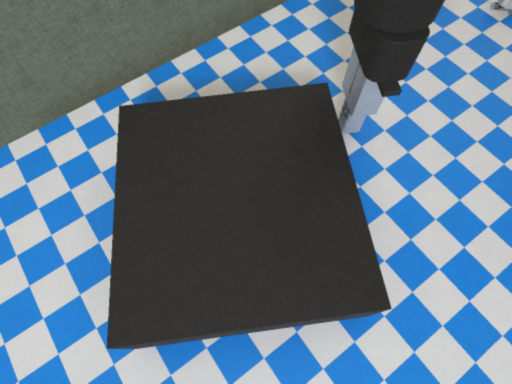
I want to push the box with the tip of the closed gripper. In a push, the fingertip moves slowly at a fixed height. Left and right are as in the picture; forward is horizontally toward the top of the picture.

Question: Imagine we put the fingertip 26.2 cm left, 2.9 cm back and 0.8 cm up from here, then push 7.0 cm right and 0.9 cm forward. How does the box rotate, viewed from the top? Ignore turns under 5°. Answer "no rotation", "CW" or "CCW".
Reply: CW
